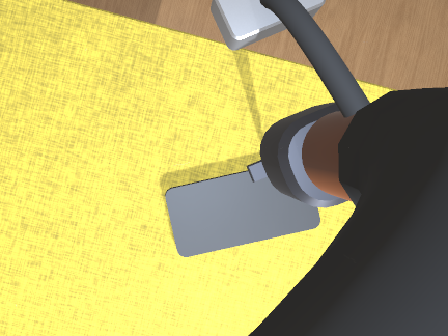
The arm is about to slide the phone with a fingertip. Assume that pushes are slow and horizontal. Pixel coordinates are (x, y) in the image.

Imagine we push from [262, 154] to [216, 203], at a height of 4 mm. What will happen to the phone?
It slides, and turns counterclockwise by about 15° (seen from above).
